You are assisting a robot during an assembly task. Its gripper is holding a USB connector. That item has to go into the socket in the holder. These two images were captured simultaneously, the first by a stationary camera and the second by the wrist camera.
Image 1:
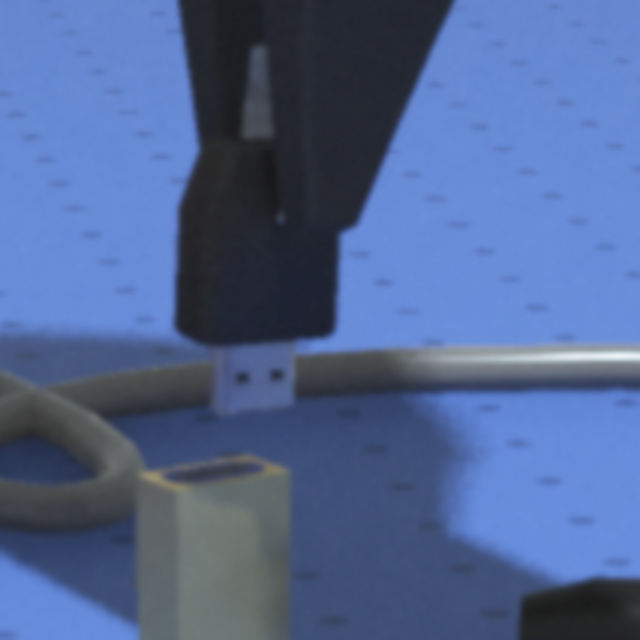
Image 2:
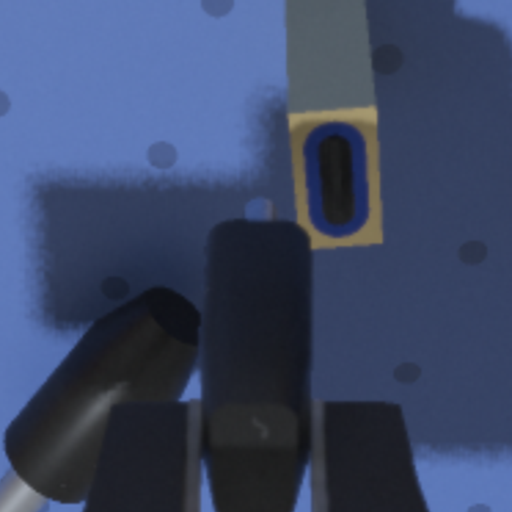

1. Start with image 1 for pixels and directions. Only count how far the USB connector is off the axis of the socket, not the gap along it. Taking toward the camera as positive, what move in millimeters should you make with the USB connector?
-5 mm
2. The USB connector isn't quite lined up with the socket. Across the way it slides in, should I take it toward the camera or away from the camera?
away
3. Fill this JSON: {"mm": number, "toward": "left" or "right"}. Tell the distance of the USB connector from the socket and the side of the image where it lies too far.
{"mm": 4, "toward": "right"}
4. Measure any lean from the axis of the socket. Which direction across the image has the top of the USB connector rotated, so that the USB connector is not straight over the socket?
Right
